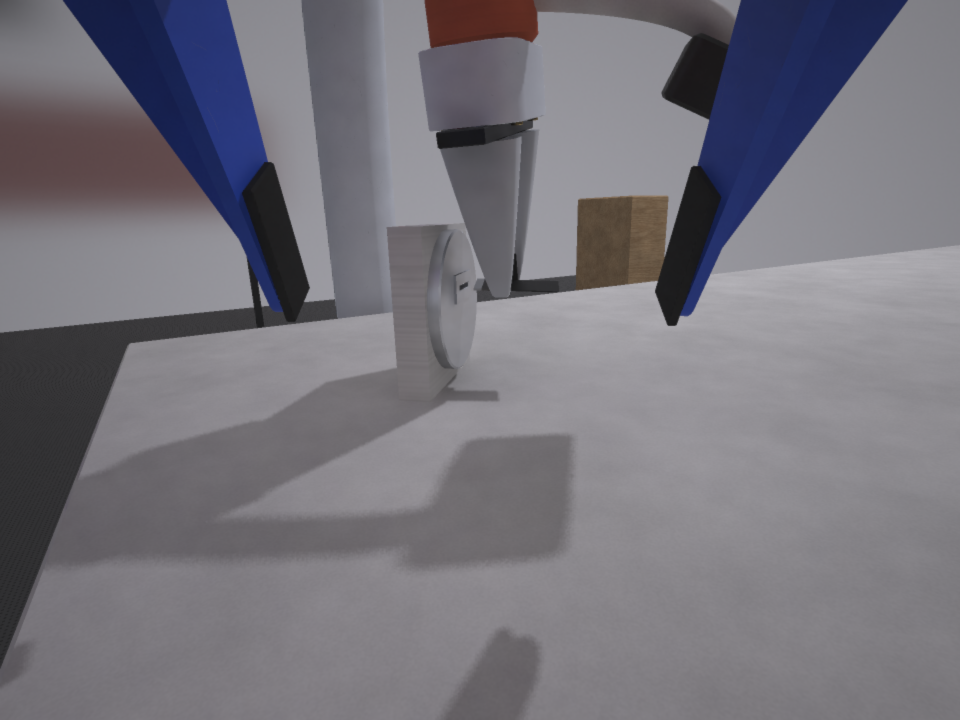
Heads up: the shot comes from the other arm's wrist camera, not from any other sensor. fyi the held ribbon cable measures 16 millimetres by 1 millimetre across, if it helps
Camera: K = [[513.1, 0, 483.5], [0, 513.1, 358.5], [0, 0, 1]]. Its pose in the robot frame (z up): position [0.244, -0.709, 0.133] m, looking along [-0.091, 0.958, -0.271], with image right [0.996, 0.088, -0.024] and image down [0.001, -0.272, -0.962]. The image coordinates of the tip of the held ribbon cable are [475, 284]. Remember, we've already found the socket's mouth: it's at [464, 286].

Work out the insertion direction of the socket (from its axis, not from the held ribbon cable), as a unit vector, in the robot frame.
[-0.99, 0.13, 0.00]

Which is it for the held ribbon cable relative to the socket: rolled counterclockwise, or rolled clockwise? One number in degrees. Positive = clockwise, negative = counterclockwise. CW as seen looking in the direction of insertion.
-11

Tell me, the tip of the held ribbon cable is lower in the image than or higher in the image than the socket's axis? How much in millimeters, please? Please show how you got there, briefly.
Leading end at [475, 284], socket at [464, 286]
Gap along the axis ≈ 5.6 mm
Pushed straight in, it lands at [465, 284]
Its miss has a component of 2.2 px up in the image
Scale that way ≈ 1.95 px/mm
Offset = 2.2 / 1.95 = 1.1 mm
=> Higher, 1.1 mm

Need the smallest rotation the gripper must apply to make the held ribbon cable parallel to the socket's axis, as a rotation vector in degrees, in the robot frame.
[0, -2, -6]

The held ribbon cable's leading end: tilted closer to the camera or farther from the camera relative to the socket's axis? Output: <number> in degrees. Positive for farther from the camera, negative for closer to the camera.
-7

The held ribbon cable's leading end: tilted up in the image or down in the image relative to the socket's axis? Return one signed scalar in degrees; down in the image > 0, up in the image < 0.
-1

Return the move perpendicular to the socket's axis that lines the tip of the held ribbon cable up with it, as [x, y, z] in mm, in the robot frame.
[-0.2, -1.8, -0.9]

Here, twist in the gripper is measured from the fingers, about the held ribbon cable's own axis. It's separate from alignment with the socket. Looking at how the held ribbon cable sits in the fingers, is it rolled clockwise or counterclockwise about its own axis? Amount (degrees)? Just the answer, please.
0 degrees
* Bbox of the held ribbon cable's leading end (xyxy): [473, 278, 477, 290]
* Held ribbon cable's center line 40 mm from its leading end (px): [553, 286]
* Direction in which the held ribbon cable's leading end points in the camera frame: [-0.99, -0.04, 0.10]
